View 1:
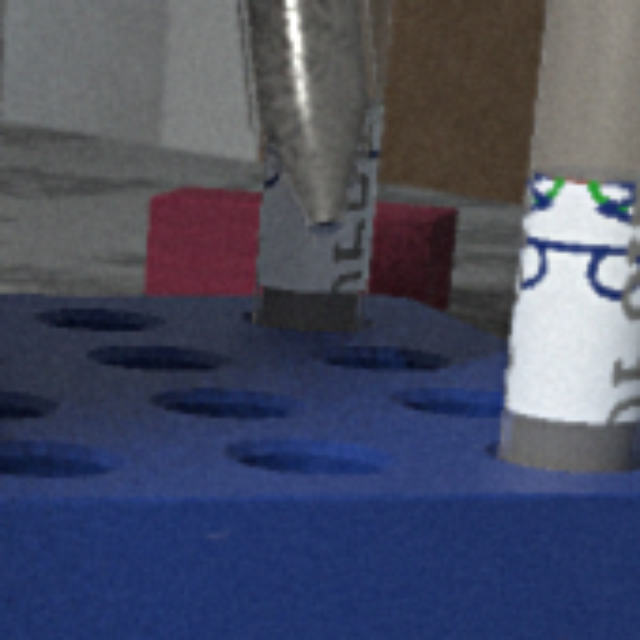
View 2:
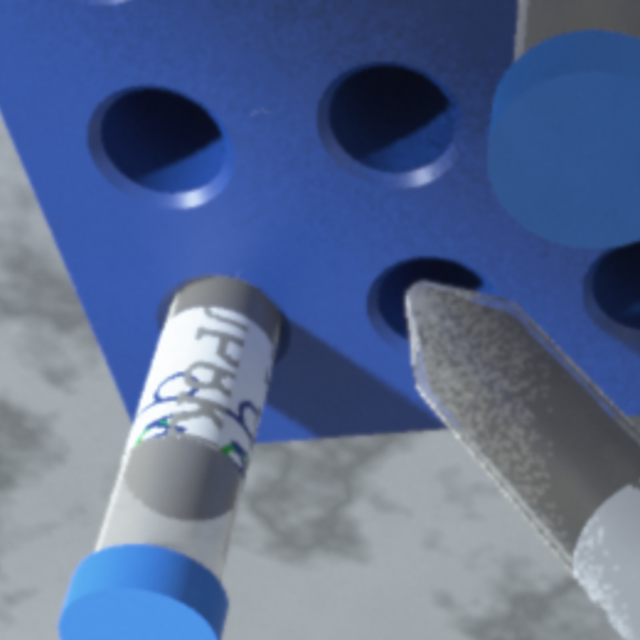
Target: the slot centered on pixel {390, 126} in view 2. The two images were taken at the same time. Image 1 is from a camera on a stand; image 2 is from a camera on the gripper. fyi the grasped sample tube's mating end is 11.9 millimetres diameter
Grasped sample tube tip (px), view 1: (326, 228)
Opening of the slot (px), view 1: (228, 403)
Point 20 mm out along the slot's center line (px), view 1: (244, 177)
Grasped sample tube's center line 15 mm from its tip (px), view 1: (310, 74)
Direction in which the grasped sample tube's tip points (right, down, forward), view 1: [0.07, 0.98, -0.18]
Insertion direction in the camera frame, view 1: [-0.03, 0.93, 0.36]
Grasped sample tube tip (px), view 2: (420, 295)
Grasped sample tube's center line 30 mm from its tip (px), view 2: (582, 475)
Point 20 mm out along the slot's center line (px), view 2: (367, 252)
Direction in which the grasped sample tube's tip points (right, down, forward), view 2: [-0.50, -0.55, 0.67]
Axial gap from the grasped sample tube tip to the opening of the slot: 15 mm
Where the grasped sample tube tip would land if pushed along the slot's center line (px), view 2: (434, 199)
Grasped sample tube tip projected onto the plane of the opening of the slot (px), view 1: (312, 397)
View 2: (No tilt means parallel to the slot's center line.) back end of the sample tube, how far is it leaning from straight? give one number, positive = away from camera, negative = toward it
-11°
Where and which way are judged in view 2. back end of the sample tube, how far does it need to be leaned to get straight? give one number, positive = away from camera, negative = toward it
+11°
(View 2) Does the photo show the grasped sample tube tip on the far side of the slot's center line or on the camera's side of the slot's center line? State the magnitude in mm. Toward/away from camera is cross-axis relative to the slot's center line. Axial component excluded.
Far side, 8 mm
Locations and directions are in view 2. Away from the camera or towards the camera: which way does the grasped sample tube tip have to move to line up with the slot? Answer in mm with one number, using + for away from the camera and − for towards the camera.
-8
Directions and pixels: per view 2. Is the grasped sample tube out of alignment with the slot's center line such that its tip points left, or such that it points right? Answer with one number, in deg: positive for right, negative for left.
-30
